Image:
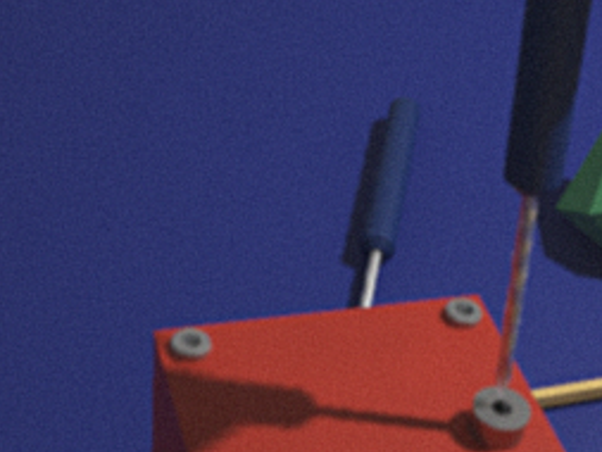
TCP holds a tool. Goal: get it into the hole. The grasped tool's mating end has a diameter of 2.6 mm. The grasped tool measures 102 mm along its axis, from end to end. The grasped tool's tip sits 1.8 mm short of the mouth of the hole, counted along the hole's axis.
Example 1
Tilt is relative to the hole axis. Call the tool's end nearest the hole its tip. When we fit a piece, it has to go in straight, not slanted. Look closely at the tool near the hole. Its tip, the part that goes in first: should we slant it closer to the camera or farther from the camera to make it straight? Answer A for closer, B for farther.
B

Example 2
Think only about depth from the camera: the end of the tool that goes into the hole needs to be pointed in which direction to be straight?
Away from the camera

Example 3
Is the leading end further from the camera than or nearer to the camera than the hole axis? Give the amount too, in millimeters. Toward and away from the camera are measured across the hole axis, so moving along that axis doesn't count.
Further, 0.3 mm

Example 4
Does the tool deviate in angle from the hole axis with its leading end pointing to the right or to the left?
Right

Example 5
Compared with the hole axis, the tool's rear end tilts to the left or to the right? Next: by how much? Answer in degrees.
Left, 8 degrees
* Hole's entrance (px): [501, 407]
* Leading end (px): [500, 397]
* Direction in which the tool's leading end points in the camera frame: [-0.03, 0.80, 0.60]
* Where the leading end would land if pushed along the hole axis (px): [497, 405]
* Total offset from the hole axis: 0.9 mm
